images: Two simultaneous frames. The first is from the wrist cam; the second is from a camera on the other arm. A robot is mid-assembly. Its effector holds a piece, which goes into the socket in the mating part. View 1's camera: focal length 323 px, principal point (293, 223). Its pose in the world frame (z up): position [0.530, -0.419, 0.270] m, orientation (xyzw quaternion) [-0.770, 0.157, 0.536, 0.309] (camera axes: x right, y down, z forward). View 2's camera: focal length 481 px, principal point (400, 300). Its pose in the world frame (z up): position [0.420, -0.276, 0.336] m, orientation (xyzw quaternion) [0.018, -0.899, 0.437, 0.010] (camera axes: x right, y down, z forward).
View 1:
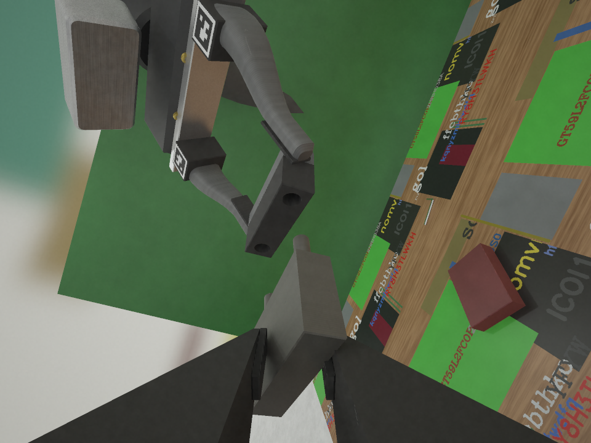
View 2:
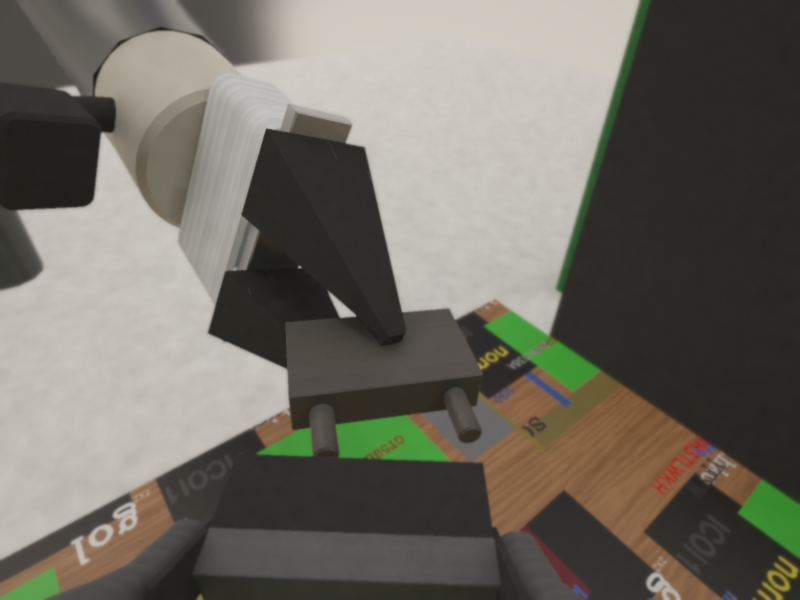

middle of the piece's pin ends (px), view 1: (284, 270)
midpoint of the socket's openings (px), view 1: (275, 226)
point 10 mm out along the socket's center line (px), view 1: (274, 245)
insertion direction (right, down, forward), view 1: [0.02, -0.78, 0.62]
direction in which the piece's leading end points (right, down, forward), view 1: [-0.06, -0.62, 0.78]
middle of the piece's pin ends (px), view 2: (400, 446)
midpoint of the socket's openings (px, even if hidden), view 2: (360, 477)
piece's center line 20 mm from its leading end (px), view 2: (385, 389)
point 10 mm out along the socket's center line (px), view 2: (364, 439)
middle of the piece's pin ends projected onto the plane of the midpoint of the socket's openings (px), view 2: (399, 501)
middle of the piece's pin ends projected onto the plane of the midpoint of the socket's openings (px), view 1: (286, 241)

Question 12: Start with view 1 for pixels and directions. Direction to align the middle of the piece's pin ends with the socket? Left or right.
left

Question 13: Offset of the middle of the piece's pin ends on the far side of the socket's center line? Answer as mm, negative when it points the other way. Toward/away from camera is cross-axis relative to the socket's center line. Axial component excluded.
10.6

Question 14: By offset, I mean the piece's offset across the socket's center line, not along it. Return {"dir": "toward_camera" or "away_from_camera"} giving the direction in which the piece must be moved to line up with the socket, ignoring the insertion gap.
{"dir": "toward_camera"}

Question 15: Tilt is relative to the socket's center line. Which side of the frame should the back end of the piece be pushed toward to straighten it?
Left

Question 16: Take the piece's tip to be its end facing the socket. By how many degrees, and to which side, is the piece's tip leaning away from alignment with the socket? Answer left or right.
4 degrees, left

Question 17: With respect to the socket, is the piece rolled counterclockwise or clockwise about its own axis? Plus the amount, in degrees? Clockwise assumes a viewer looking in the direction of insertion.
1° counterclockwise

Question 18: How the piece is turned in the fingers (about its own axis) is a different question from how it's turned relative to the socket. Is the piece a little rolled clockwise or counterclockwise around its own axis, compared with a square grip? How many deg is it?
21° clockwise

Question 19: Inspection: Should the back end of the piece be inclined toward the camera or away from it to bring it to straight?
The back end should be inclined 13° away from the camera.

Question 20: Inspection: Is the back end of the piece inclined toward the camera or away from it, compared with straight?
The back end is inclined 13° toward the camera.
